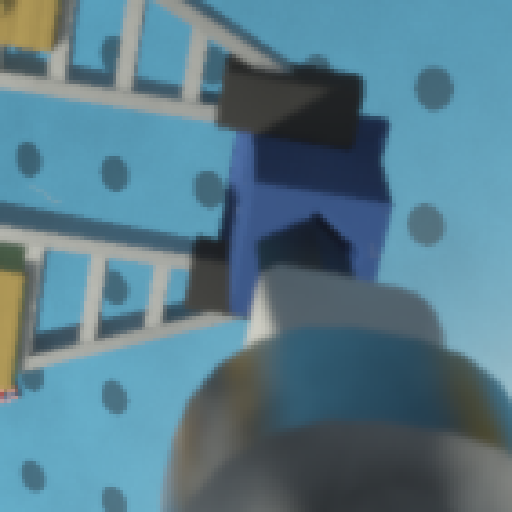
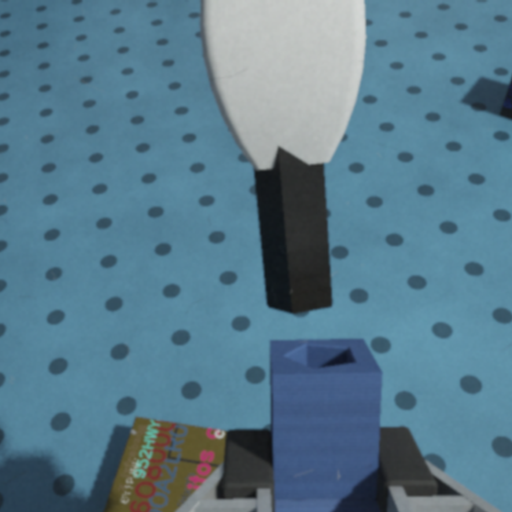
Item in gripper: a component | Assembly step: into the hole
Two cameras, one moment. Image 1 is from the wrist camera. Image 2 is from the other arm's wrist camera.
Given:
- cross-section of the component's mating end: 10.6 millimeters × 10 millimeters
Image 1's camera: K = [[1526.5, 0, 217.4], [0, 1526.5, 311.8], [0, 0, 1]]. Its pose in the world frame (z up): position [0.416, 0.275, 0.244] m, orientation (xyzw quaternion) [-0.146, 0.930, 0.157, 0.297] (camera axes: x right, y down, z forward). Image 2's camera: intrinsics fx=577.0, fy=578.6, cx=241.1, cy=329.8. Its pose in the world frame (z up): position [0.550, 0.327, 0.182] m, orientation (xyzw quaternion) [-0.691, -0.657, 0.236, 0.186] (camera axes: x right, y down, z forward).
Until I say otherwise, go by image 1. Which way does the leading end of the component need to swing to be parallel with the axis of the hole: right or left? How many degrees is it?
right, 2 degrees
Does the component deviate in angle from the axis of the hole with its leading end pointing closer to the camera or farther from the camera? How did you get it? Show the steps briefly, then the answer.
If it were straight, the component would be seen about 24° from end-on
It's seen about 20° from end-on
Its back end leans 24 - 20 = 4° closer to the camera, so its leading end points farther from the camera
=> farther
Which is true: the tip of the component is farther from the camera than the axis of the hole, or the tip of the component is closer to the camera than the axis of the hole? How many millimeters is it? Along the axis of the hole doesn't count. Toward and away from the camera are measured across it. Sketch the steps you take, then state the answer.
Image 1: leading end at (299, 262), hole at (310, 260)
Image 2: leading end at (302, 304), hole at (321, 354)
Let g be the gap along the axis, d the offset away from image 1's camera, and s the offset to the right in image 1
s ≈ -1.2 mm
In image 1 it looks 0.2 mm out along the axis: 0.4 g + 0.92 d + 0.01 s = 0.2
In image 2 it looks 7.8 mm out along the axis: 0.94 g + 0.13 d + 0.32 s = 7.8
Solving: g = 9.2 mm, d = -3.8 mm
=> closer, 3.8 mm
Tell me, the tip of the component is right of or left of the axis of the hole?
left
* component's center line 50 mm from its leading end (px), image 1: (340, 474)
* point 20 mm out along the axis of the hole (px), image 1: (318, 337)
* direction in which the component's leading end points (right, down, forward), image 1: [-0.01, -0.36, 0.93]
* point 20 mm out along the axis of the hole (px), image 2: (323, 233)
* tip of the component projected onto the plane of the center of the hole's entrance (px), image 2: (301, 360)
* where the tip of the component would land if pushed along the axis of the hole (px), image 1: (296, 230)
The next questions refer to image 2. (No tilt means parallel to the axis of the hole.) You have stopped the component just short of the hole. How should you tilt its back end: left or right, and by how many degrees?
Right, 5°
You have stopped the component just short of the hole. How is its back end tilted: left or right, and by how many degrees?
Left, 5°
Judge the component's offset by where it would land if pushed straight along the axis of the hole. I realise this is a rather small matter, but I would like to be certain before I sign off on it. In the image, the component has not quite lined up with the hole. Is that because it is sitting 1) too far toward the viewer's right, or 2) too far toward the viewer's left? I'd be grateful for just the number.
2
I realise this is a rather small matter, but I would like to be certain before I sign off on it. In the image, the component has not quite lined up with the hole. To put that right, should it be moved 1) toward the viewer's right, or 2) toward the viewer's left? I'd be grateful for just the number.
1
